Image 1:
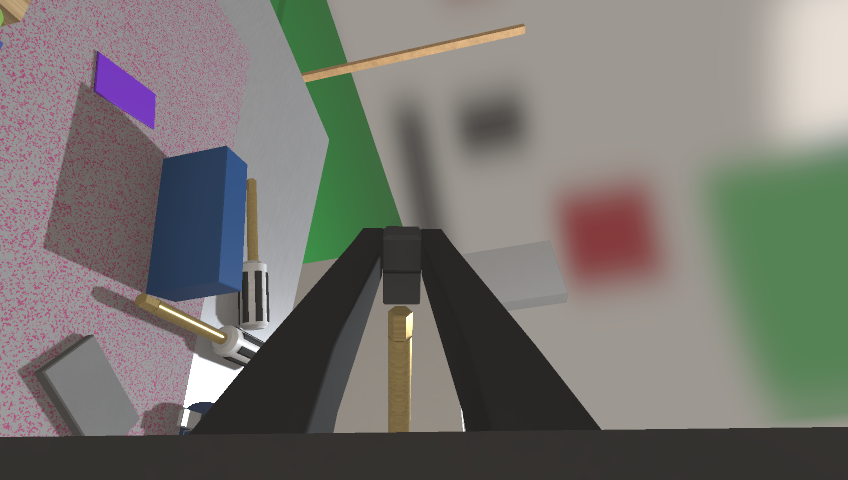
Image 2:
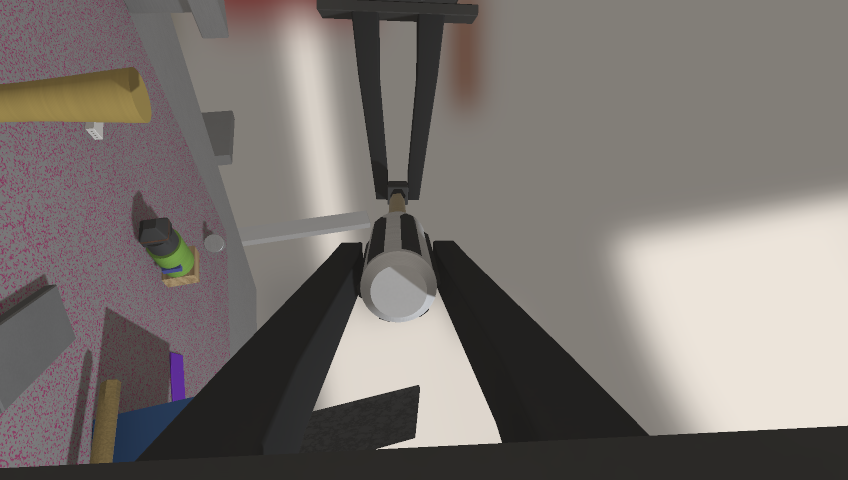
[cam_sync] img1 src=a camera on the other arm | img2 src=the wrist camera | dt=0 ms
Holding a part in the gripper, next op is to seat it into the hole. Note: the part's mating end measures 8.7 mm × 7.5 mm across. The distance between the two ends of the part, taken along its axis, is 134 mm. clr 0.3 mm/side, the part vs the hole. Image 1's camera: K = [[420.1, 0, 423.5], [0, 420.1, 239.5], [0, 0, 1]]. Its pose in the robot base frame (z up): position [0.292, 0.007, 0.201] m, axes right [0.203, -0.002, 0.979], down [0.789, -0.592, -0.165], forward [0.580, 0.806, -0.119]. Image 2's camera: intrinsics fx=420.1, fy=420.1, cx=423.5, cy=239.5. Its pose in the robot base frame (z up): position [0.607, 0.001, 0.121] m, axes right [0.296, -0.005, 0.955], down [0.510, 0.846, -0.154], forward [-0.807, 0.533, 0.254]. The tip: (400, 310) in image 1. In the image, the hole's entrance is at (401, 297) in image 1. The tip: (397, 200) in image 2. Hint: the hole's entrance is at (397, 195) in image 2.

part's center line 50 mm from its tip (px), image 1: (399, 423)
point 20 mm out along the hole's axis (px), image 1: (401, 346)
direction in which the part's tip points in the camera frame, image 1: [0.03, -0.94, -0.35]
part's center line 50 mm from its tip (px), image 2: (397, 220)
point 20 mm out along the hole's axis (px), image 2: (398, 202)
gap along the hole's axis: 5.9 mm
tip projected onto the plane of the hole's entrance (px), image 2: (397, 198)
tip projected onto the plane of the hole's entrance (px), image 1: (400, 295)
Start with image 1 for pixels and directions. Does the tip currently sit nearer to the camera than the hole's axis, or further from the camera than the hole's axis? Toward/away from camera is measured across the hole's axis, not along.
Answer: further
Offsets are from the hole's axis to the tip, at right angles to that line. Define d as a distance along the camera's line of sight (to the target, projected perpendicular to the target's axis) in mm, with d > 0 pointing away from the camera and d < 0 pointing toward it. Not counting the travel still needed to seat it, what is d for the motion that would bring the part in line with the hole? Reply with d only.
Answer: -1.3
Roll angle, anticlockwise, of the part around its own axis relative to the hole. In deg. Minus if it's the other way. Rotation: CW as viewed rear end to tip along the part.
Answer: +1.9
